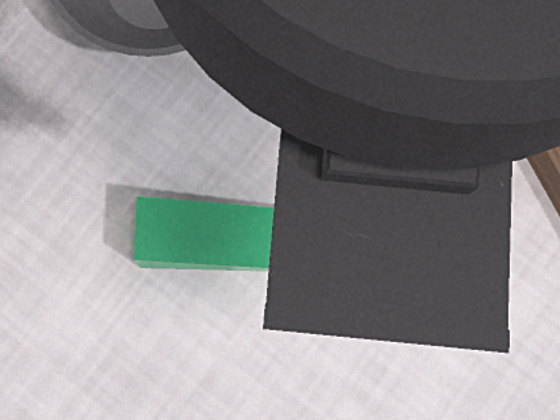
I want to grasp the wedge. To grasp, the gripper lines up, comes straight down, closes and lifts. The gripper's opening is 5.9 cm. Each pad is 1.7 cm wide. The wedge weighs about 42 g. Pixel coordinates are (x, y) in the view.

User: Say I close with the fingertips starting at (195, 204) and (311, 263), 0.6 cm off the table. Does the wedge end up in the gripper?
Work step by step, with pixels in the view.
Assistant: Way in: a finger hits the wedge at (171, 206).
Answer: No
